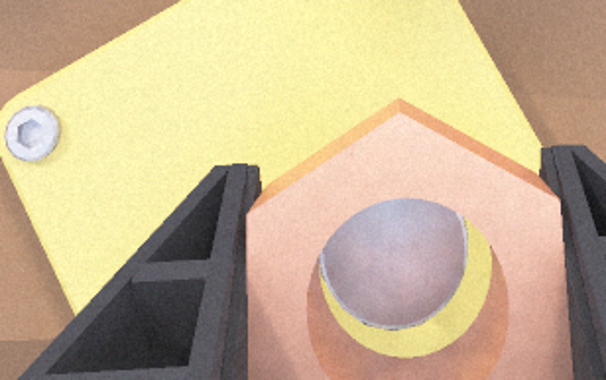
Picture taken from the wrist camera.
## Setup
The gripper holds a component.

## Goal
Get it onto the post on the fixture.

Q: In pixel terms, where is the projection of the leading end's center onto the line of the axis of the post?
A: [397, 268]
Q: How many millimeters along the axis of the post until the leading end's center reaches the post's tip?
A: Hard to tell when looking along the axis: probably 5 to 17 mm. A look from the side would help.
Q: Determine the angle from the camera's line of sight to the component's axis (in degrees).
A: 14 degrees
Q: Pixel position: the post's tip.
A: [393, 247]
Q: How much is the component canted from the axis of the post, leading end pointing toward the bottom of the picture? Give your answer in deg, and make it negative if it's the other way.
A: 0
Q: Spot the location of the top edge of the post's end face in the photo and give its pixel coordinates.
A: [393, 172]
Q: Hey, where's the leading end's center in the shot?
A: [405, 261]
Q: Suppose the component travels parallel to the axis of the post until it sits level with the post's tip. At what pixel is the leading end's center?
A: [401, 241]
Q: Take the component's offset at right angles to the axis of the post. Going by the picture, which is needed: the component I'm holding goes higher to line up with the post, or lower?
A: lower
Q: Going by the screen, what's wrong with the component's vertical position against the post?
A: It's high
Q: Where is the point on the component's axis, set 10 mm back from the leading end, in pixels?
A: [407, 293]
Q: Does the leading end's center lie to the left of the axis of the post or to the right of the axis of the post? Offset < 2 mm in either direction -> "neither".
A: neither
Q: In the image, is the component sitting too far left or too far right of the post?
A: Right
